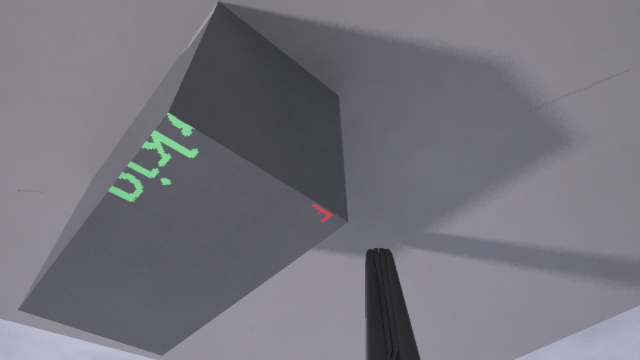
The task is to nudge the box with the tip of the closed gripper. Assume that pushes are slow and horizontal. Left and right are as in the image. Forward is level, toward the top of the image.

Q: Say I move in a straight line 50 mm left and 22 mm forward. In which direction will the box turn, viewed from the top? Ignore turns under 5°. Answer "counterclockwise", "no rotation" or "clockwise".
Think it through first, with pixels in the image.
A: The push goes from (377, 255) to (192, 205).
In the image, it goes mostly left.
The center of mass is at (187, 196). Projected to the push's height, it's at (197, 164).
The push's line passes below the center of mass.
Pushing left, below the center of mass, turns it clockwise.
Answer: clockwise
